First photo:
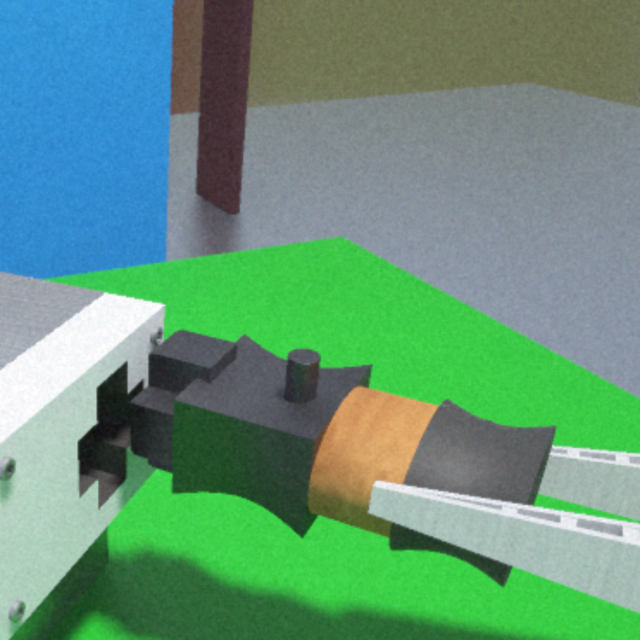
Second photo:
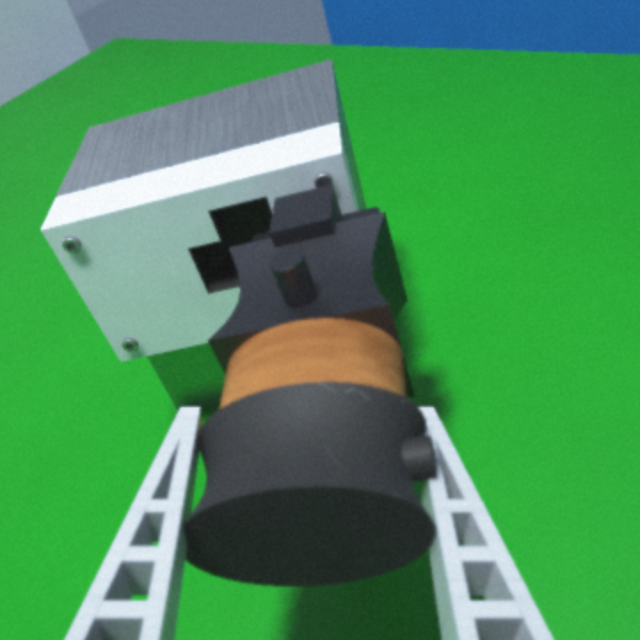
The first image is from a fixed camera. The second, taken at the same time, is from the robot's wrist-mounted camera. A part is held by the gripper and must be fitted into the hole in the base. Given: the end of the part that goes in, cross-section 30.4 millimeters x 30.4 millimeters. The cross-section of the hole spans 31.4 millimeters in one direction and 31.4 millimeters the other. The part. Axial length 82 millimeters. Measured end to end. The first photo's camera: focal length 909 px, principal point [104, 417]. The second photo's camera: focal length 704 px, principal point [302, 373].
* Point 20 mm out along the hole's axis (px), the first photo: [195, 458]
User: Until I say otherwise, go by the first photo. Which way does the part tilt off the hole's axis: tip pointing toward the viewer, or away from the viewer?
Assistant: Away
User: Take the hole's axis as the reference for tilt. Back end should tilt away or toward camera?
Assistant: away
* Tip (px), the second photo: [322, 243]
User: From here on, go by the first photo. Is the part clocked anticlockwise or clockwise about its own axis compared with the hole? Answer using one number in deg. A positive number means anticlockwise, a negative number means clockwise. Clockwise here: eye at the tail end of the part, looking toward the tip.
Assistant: 2
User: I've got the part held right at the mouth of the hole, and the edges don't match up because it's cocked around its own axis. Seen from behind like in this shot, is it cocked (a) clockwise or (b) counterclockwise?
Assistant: b
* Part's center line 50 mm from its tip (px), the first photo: [370, 458]
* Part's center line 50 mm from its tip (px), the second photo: [312, 395]
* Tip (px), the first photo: [161, 397]
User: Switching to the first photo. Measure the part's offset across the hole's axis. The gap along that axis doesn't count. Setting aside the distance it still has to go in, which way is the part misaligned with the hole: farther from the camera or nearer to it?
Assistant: Farther
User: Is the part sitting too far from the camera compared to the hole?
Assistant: Yes
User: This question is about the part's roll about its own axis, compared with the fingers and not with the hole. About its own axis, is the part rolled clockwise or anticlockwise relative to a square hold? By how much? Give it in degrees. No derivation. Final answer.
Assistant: Anticlockwise, 17°
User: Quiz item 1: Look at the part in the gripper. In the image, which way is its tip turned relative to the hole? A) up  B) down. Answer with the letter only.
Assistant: A
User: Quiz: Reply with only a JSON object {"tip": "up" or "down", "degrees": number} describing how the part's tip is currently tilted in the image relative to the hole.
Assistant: {"tip": "up", "degrees": 2}
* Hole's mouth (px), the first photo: [112, 436]
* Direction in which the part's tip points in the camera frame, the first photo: [-0.85, -0.26, 0.46]
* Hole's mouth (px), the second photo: [257, 257]
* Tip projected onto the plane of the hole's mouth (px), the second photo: [322, 234]
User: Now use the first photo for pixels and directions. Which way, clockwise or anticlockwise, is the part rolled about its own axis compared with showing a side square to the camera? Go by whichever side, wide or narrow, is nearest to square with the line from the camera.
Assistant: Anticlockwise
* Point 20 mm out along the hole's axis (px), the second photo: [254, 307]
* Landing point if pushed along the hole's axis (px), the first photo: [146, 394]
